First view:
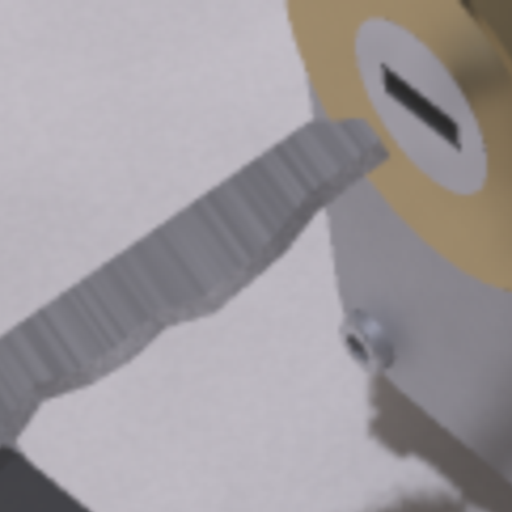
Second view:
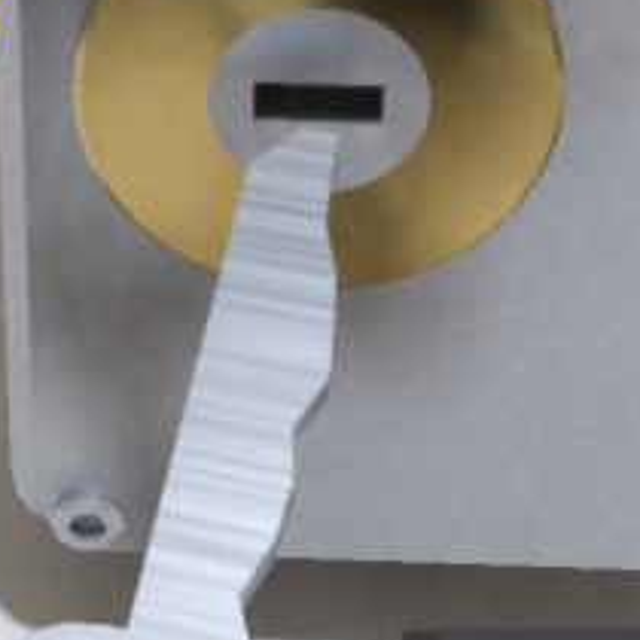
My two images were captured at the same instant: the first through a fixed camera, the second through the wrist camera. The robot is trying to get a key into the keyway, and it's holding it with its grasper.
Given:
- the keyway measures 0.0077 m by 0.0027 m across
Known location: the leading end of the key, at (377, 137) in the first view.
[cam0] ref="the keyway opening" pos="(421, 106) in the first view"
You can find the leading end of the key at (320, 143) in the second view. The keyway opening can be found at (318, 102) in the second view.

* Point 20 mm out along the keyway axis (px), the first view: (185, 265)
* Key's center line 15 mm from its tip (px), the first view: (189, 269)
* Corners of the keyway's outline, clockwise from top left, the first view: (381, 61), (458, 122), (461, 152), (385, 91)
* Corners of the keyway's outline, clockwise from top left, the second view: (253, 81), (385, 85), (382, 123), (252, 119)
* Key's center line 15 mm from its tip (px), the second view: (267, 370)
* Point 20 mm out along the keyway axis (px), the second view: (330, 335)
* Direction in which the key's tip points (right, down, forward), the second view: [0.24, -0.68, 0.70]
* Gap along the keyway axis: 4 mm
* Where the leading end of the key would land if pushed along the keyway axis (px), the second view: (318, 104)
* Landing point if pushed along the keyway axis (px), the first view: (421, 108)
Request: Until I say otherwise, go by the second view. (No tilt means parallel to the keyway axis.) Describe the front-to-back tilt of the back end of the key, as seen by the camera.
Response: Leaning away from the camera
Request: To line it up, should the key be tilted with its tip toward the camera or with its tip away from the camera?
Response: Tilt it 16° with its tip away from the camera.
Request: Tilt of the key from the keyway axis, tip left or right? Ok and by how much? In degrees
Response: Right, 13°
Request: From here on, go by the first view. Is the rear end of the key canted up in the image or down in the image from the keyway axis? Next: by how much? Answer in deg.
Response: Down, 1°
